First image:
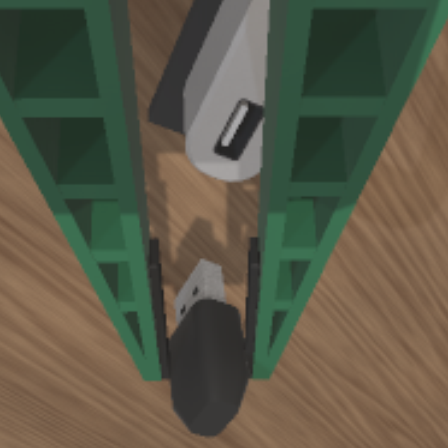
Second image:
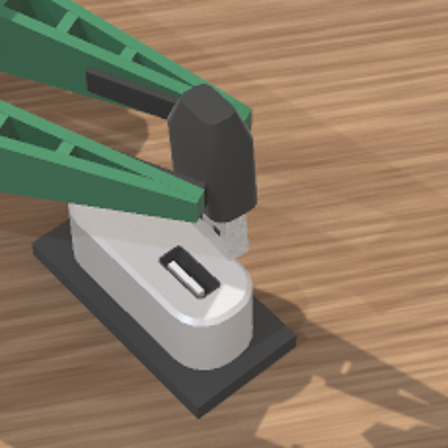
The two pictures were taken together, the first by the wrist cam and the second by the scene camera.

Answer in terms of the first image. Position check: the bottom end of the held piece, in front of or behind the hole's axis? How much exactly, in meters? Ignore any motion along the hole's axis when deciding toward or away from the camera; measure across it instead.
0.0112 m behind
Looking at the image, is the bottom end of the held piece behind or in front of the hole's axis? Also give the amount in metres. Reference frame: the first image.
0.0112 m behind
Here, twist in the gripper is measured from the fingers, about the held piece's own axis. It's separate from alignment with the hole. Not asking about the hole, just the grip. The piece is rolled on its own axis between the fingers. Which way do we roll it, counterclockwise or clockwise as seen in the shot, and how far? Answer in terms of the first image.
Counterclockwise, 28.9°
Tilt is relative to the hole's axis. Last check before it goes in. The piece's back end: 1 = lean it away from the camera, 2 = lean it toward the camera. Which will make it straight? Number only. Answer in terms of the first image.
1
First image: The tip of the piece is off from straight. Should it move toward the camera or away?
toward
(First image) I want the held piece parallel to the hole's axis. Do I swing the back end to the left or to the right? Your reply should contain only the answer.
left
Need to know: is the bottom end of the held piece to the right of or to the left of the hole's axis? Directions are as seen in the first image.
left
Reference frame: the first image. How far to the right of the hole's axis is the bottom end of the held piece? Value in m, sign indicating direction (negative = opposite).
-0.0099
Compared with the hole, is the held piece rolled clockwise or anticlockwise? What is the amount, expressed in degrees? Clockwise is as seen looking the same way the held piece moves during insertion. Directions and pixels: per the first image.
4.5° clockwise
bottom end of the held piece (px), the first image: (197, 283)
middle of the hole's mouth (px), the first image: (238, 130)
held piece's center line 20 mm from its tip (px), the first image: (206, 360)
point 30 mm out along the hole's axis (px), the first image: (246, 247)
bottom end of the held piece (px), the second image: (220, 238)
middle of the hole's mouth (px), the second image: (189, 272)
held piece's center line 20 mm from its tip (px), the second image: (212, 160)
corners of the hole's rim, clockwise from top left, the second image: (159, 260), (178, 246), (219, 284), (199, 298)
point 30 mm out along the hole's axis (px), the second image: (184, 175)
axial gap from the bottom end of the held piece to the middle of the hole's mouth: 0.0279 m
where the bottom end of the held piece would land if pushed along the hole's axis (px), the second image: (222, 327)
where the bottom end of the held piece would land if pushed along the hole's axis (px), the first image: (193, 179)
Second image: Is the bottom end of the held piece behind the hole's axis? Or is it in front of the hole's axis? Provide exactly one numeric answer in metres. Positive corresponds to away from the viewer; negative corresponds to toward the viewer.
-0.0136
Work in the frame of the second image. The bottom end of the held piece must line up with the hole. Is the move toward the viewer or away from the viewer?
away
